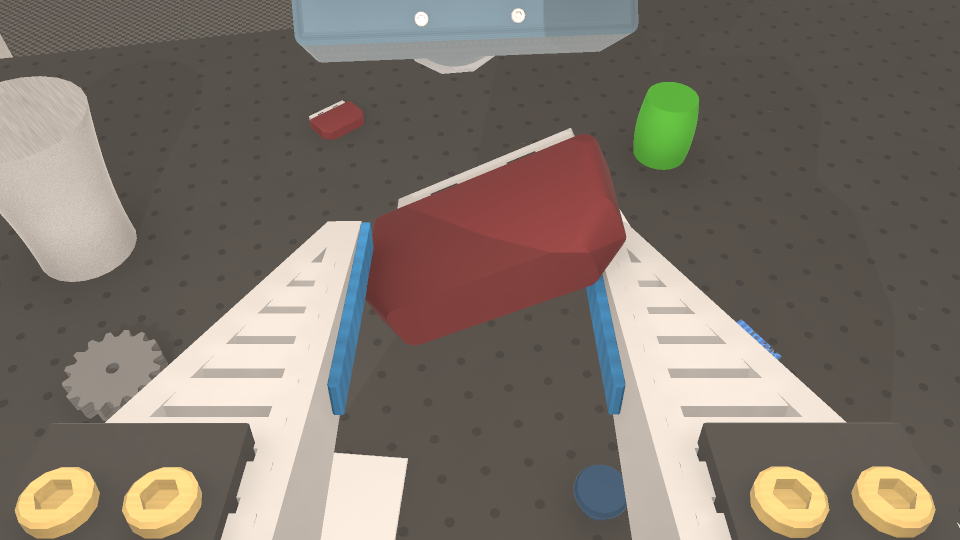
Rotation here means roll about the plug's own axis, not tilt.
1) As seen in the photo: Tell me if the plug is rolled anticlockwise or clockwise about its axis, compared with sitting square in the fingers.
anticlockwise
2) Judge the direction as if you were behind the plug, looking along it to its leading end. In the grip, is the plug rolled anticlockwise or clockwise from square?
anticlockwise
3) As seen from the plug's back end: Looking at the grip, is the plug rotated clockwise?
no
